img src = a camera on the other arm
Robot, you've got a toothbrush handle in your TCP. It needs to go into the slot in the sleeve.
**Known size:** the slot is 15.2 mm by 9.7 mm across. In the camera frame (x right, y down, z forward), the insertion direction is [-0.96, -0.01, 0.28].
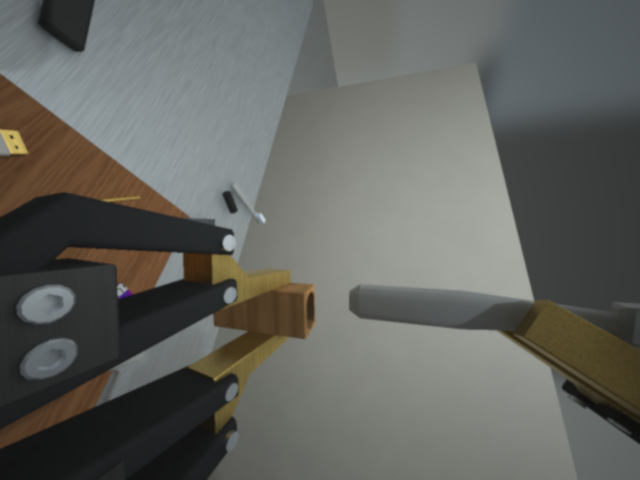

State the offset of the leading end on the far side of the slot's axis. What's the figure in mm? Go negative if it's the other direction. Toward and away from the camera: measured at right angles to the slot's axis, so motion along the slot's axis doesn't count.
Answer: -2.2

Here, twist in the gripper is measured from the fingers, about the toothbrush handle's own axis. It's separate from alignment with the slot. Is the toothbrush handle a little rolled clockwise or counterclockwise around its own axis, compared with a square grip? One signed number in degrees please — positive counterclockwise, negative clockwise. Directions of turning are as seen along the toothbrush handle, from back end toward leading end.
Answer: +21

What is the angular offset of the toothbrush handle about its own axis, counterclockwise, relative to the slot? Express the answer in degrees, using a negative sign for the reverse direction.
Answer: +1

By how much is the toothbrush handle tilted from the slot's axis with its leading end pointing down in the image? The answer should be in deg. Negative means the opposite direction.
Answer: 0

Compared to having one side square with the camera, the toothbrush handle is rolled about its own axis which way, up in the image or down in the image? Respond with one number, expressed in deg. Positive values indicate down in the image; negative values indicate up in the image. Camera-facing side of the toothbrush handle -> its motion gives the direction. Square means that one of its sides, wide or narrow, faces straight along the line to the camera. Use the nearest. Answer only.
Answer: +22

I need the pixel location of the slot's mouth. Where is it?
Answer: [310, 310]

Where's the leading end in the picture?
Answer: [349, 300]

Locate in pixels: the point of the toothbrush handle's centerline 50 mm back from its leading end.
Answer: [504, 313]

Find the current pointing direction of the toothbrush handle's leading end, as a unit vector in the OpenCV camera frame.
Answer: [-0.96, -0.01, 0.28]

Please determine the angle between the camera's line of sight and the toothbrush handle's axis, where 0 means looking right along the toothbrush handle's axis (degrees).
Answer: 82°

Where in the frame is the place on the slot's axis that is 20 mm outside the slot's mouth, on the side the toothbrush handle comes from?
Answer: [359, 315]

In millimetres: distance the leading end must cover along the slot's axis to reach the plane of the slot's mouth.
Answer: 16.2 mm

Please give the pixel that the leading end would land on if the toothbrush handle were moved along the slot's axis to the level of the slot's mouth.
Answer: [310, 296]

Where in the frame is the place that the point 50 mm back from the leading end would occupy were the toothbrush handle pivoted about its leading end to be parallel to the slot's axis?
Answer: [504, 313]
